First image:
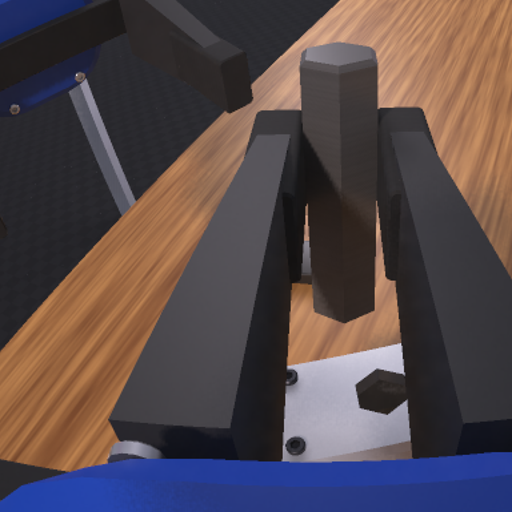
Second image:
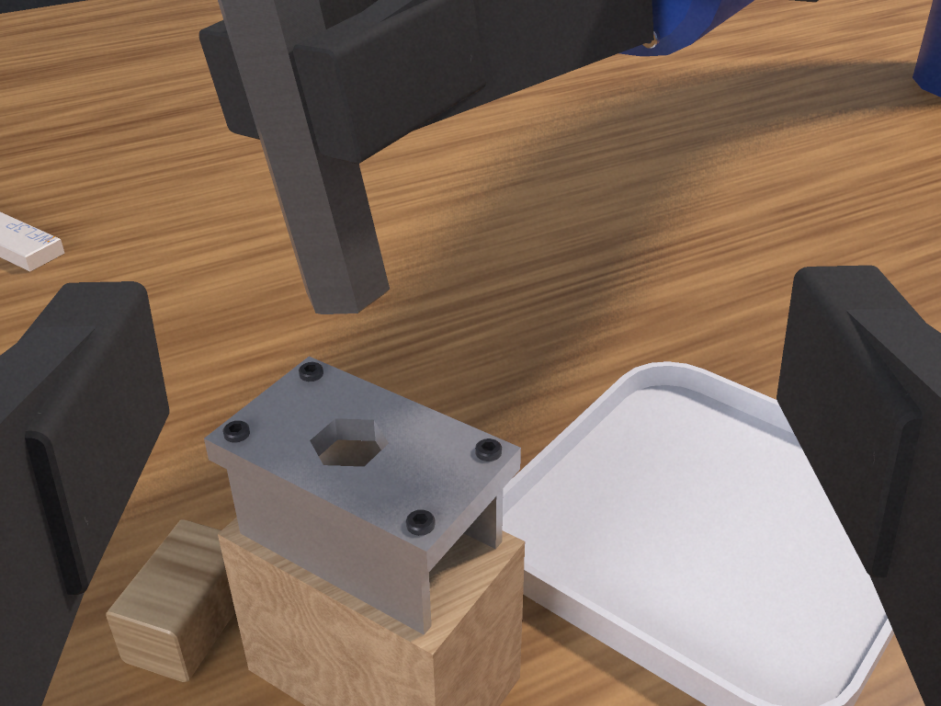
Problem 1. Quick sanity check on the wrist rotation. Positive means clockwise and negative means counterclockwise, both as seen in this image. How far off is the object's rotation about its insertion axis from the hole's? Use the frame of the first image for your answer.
6.9°
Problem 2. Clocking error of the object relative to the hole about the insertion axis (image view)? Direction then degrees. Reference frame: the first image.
CW 6.9 deg
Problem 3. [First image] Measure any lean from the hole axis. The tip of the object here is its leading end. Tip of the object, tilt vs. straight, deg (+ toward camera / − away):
3.7°
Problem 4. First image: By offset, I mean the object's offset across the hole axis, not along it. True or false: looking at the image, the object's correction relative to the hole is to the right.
True
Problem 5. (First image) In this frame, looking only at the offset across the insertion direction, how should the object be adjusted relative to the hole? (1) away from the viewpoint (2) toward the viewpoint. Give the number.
2
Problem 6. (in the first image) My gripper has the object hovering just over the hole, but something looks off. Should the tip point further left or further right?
Further right.
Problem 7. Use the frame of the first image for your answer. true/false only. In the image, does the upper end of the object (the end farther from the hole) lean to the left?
false
